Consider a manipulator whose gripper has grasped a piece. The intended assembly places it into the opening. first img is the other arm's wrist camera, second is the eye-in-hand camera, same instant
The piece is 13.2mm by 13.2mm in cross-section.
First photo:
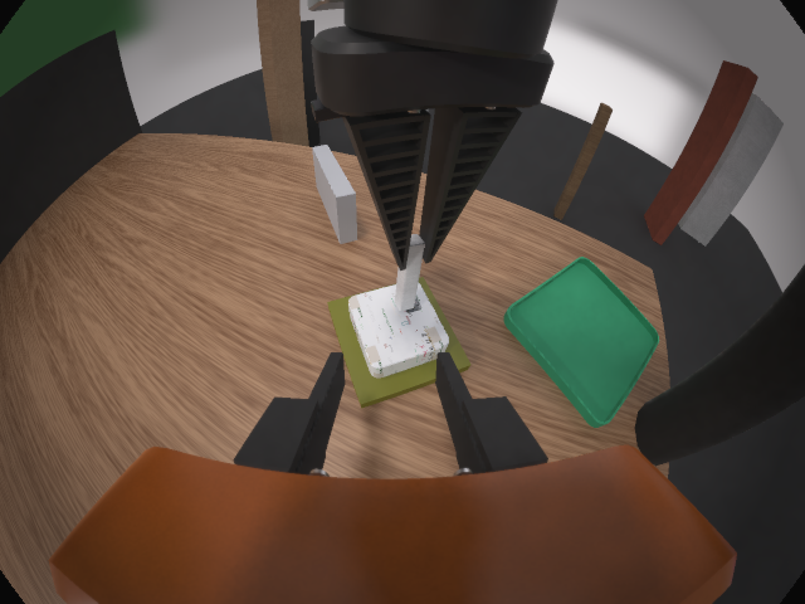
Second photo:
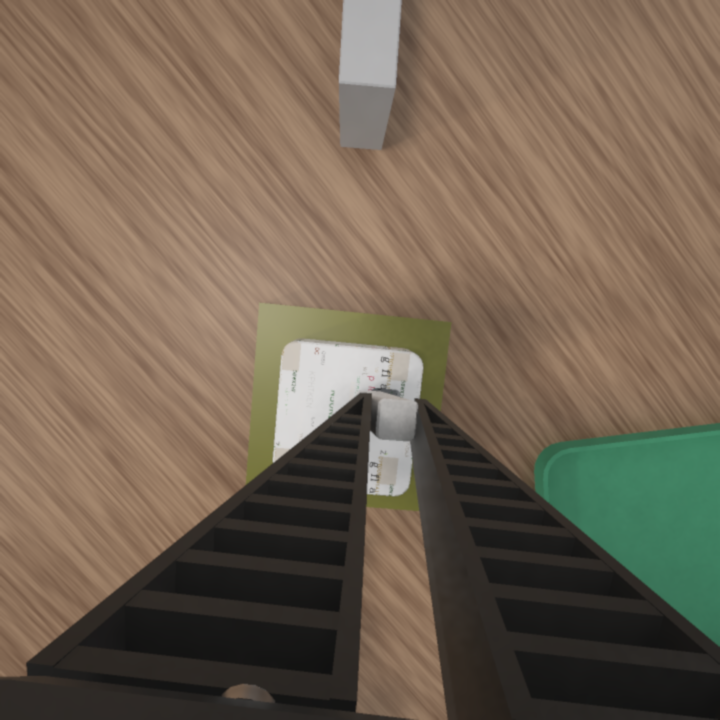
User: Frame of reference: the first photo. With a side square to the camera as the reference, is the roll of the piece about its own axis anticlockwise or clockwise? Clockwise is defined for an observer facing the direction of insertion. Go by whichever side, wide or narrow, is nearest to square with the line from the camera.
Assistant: Anticlockwise
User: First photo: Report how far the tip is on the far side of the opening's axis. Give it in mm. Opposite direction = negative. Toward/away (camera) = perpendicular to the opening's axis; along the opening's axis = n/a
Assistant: -4.1
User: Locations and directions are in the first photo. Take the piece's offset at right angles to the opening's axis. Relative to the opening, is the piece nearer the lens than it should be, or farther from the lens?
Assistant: Nearer
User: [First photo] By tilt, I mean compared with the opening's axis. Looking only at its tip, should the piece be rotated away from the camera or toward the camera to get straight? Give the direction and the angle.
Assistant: Away from the camera, 9.0°
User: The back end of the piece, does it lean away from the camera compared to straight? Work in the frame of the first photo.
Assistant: Yes
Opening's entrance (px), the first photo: (411, 304)
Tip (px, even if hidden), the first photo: (404, 304)
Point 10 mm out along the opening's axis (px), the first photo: (412, 297)
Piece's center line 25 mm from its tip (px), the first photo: (407, 282)
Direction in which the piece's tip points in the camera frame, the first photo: [-0.09, 0.70, 0.71]
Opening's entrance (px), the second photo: (384, 403)
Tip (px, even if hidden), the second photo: (369, 404)
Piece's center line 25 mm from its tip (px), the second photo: (377, 409)
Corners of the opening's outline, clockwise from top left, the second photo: (371, 387), (400, 390), (397, 419), (368, 416)
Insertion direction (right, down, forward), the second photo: [-0.04, -0.11, 0.99]
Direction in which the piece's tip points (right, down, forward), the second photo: [-0.13, 0.02, 0.99]
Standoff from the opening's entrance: 4.2 mm
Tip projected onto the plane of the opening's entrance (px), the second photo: (368, 403)
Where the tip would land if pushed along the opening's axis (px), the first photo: (403, 307)
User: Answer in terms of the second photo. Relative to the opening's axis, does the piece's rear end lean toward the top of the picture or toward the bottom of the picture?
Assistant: Up
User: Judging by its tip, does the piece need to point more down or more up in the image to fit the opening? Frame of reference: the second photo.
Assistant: up
